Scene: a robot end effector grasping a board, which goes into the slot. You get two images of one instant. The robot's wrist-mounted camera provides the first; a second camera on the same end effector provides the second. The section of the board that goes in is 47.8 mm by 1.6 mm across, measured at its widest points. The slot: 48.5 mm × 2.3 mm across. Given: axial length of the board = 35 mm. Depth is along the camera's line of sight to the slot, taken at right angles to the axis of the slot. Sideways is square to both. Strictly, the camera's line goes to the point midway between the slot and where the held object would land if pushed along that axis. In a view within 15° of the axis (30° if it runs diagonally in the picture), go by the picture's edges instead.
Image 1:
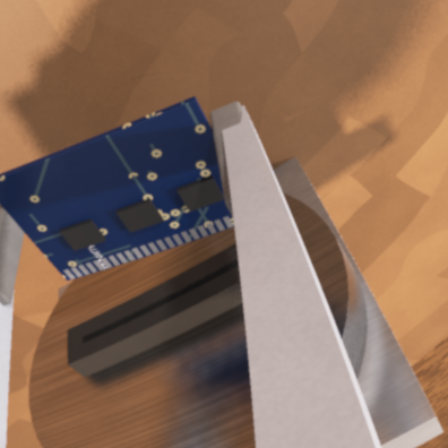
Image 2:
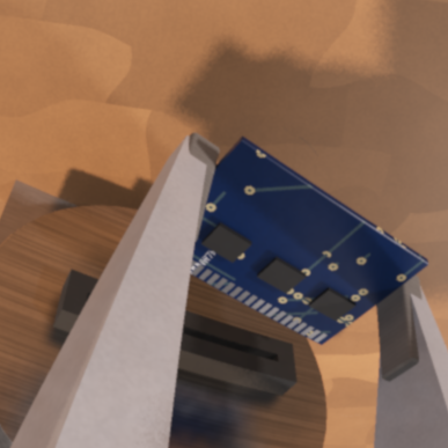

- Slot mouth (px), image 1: (164, 300)
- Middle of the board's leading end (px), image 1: (157, 250)
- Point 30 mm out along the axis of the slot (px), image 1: (91, 226)
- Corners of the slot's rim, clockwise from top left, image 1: (82, 336), (251, 250), (254, 257), (82, 343)
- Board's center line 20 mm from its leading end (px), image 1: (117, 194)
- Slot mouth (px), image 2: (187, 330)
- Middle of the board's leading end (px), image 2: (238, 298)
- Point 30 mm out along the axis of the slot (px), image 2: (250, 250)
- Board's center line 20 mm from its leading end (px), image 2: (294, 249)
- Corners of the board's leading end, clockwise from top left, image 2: (149, 244), (319, 339), (319, 344), (147, 249)
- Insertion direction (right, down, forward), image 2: [-0.54, 0.73, 0.41]
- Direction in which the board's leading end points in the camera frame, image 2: [-0.63, 0.66, 0.41]
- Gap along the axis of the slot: 12.9 mm
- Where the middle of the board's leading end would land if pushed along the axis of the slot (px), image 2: (212, 329)
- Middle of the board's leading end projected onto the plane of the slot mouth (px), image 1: (185, 281)
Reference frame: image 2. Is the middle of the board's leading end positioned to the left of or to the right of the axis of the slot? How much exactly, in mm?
4.4 mm right
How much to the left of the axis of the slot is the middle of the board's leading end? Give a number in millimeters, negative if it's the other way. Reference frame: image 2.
-4.4
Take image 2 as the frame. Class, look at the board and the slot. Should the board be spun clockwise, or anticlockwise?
anticlockwise
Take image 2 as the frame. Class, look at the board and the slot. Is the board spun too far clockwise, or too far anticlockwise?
clockwise
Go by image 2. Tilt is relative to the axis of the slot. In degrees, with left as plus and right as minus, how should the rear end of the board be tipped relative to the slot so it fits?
+7°
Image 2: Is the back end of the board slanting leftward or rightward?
It slants rightward.
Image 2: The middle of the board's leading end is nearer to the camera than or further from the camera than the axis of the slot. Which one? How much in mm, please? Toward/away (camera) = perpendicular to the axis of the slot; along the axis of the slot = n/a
5.5 mm further
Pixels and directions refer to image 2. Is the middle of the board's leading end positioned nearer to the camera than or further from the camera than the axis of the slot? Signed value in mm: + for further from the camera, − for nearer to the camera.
5.5
